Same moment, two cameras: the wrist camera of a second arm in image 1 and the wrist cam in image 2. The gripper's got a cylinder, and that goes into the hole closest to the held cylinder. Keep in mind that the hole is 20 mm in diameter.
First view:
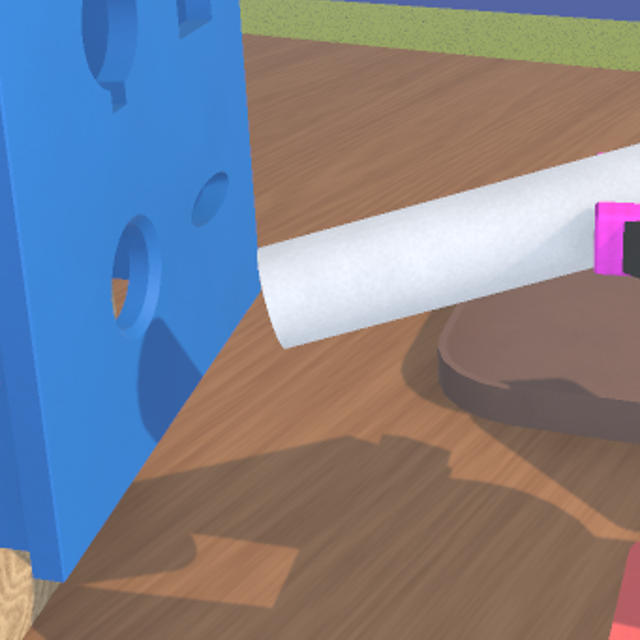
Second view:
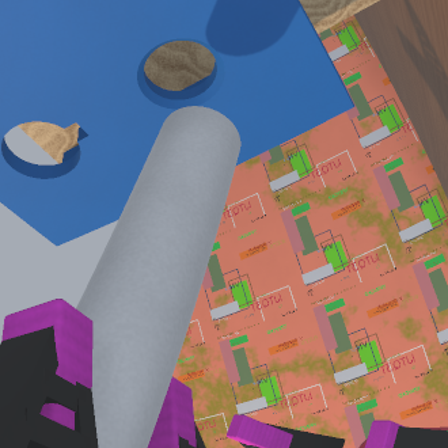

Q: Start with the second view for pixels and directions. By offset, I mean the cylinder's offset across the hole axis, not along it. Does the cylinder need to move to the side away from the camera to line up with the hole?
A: Yes
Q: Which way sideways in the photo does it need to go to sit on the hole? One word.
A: left
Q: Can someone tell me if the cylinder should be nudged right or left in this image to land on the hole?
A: It should be nudged left.
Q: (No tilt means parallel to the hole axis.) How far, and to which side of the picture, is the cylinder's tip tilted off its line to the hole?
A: 18° to the right
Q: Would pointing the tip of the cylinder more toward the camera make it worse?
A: No
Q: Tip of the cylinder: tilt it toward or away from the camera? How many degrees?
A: Toward, 8°
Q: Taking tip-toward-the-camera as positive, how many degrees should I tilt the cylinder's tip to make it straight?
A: 8 degrees
